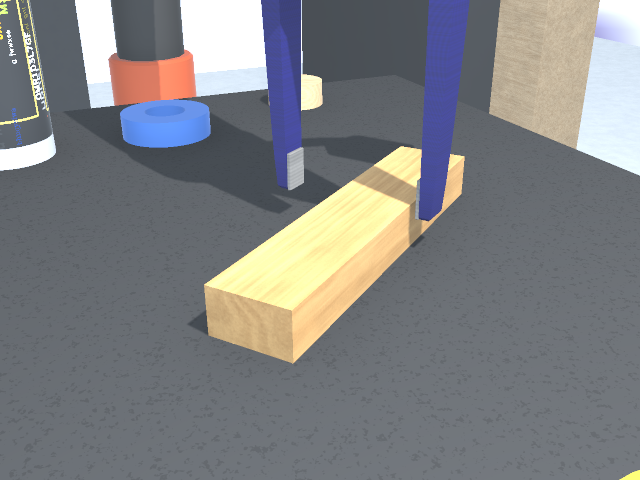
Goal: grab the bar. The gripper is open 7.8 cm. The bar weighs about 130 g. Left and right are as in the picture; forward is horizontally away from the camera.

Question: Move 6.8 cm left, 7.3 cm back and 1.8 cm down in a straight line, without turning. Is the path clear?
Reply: No
